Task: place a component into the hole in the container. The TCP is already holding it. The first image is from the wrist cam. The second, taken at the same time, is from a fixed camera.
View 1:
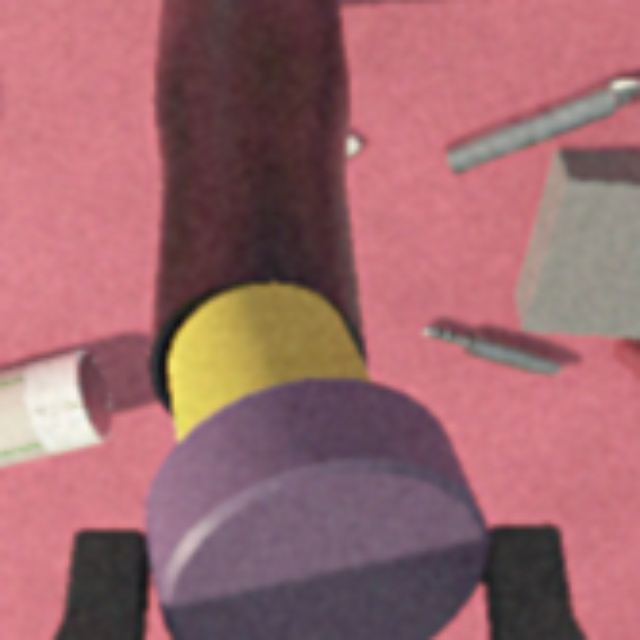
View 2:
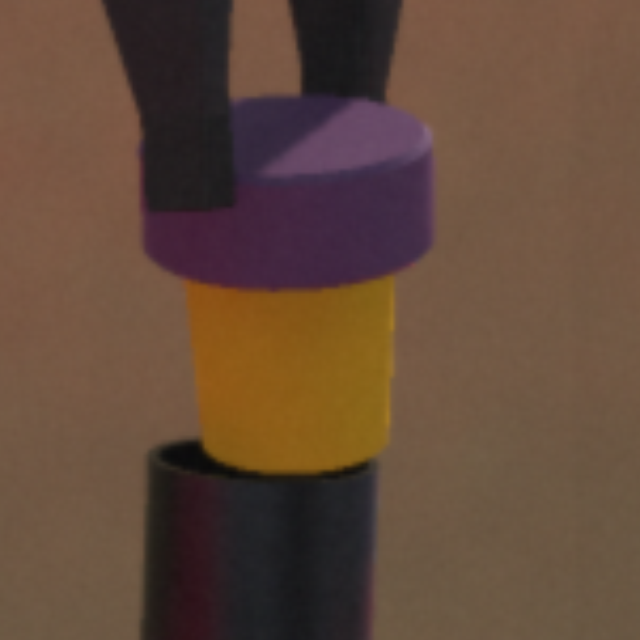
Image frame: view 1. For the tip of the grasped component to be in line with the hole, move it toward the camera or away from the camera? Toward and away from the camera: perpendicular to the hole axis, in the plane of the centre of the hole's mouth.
Away

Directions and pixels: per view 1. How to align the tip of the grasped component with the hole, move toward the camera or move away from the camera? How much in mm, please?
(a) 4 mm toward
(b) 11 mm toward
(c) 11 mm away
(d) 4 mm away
d

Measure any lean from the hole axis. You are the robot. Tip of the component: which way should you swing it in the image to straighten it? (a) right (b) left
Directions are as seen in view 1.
a

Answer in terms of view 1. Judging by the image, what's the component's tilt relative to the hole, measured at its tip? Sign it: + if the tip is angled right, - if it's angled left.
-10°
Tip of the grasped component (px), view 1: (259, 359)
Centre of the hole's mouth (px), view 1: (258, 371)
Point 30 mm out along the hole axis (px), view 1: (262, 537)
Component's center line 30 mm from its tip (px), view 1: (310, 525)
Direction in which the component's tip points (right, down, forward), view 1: [-0.20, -0.71, 0.68]
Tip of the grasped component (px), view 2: (295, 439)
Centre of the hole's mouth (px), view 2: (263, 459)
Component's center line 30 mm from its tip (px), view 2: (287, 210)
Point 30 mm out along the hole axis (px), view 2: (272, 221)
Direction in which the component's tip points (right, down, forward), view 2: [0.04, 0.98, 0.20]
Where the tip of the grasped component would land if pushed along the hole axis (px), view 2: (294, 464)
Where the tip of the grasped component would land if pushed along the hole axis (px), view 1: (259, 344)
